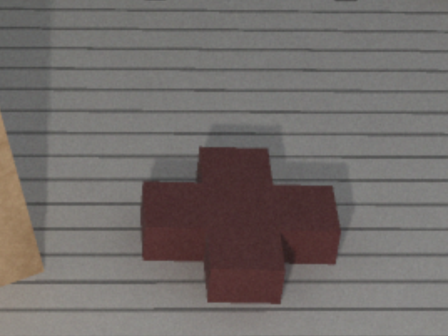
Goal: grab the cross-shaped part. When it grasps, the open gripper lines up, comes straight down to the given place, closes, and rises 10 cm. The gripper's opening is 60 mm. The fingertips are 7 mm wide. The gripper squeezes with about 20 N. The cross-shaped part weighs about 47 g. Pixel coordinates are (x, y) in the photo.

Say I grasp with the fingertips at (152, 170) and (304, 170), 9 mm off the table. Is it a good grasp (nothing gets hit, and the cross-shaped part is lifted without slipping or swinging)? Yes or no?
Yes
